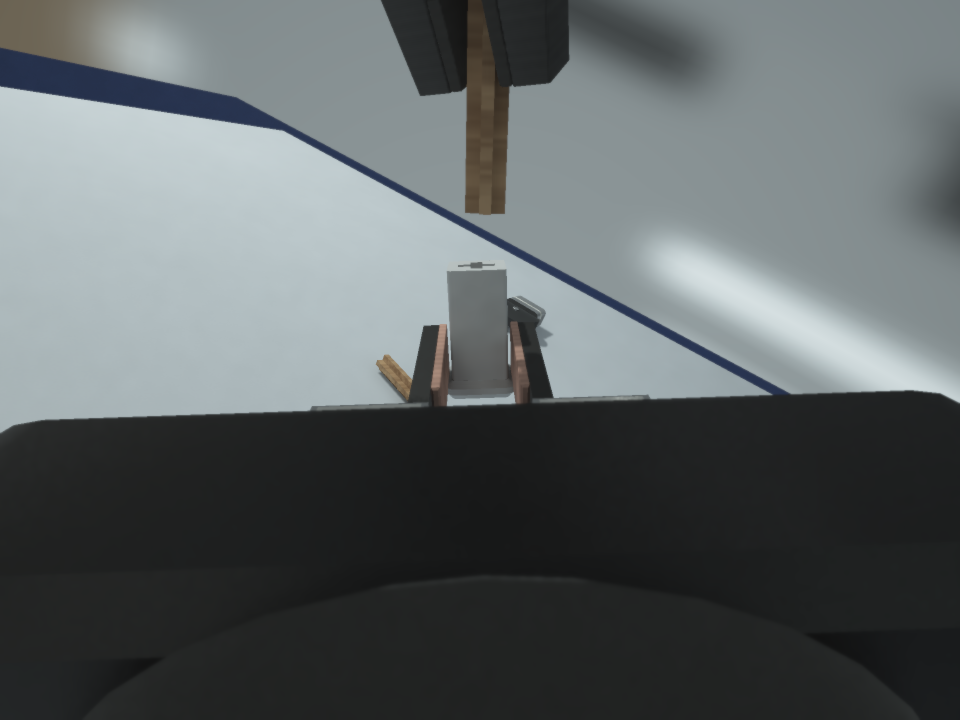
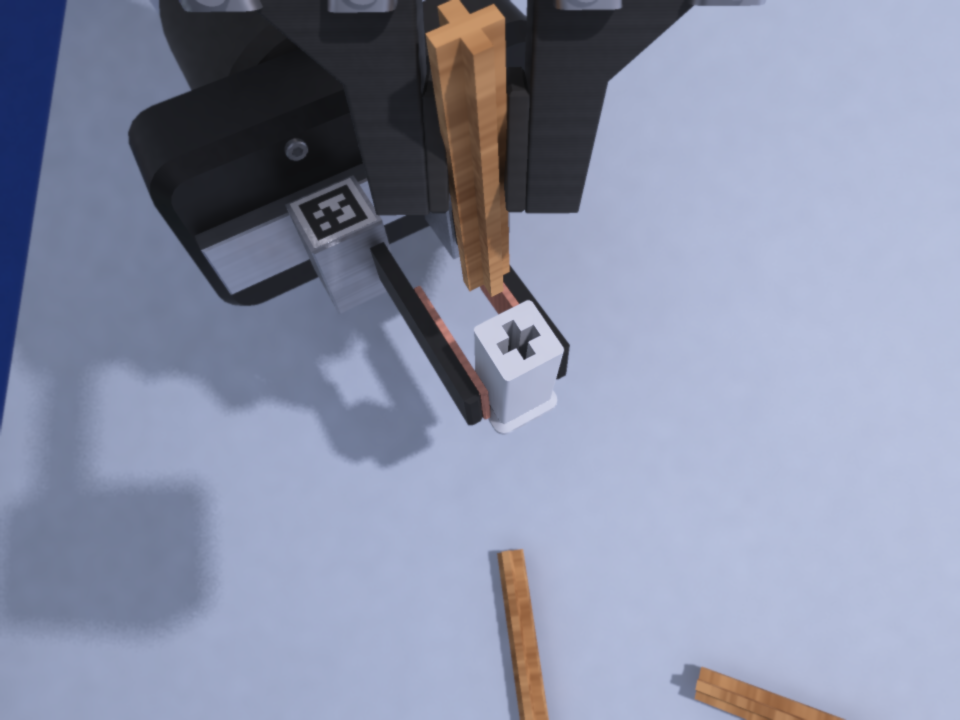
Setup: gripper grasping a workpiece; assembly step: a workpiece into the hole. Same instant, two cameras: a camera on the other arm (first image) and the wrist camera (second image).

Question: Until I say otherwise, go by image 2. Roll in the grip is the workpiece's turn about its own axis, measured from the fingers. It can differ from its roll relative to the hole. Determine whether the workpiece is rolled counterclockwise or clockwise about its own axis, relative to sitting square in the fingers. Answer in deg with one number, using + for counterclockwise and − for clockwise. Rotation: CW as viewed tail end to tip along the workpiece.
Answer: 28
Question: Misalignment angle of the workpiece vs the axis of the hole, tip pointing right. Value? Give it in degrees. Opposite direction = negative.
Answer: 3
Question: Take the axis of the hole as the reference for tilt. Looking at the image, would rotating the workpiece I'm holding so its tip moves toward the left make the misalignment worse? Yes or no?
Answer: No
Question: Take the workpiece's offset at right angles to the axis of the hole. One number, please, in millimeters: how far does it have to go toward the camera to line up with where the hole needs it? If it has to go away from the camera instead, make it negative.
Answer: +6 mm
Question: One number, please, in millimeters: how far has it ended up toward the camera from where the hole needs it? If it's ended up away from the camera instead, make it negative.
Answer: -6 mm
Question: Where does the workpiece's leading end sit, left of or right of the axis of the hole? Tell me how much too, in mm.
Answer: Left, 6 mm
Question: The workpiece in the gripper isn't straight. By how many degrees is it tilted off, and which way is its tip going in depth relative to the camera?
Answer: 2°, tip away from the camera
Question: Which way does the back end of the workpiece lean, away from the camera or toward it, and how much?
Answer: Toward the camera, 2 degrees.
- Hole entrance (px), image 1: (476, 265)
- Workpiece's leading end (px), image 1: (484, 213)
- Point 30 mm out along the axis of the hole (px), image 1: (471, 112)
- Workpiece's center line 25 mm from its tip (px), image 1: (488, 69)
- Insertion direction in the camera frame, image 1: [0.03, 0.94, 0.33]
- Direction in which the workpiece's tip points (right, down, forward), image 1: [-0.03, 0.94, 0.33]
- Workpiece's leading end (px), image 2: (486, 276)
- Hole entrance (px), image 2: (518, 339)
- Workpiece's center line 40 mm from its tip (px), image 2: (471, 98)
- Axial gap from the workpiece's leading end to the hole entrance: 11 mm
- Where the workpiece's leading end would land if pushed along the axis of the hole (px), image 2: (486, 308)
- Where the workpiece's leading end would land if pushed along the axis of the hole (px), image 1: (486, 272)
